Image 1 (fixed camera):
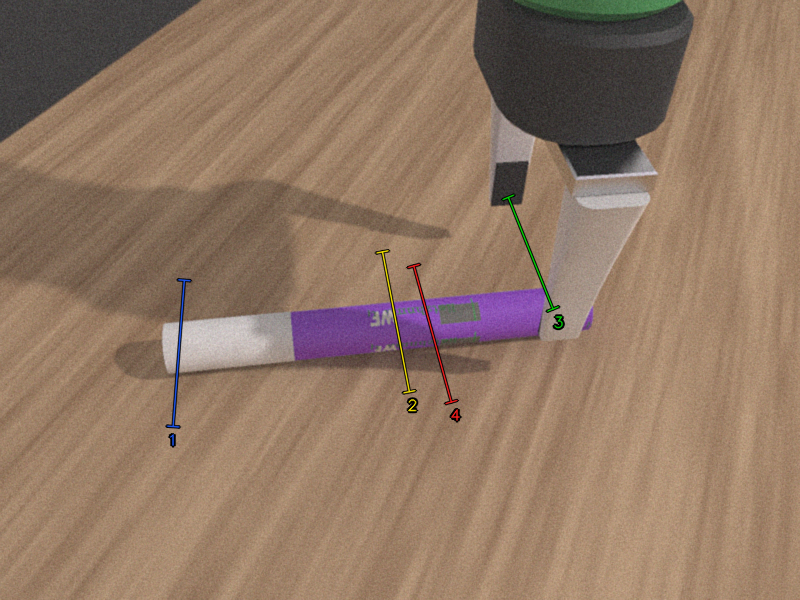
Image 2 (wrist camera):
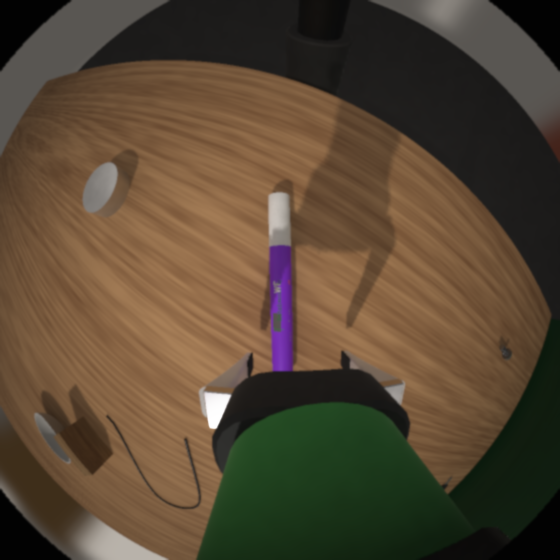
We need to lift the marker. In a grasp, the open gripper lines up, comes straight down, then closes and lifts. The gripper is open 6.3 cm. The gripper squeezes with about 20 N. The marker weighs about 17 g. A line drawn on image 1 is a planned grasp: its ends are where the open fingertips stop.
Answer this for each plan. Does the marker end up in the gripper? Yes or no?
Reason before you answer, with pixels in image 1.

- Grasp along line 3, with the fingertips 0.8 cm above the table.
Open fingertips: [508, 197] and [552, 309]
Way in: a finger hits the marker at [540, 295].
Answer: No
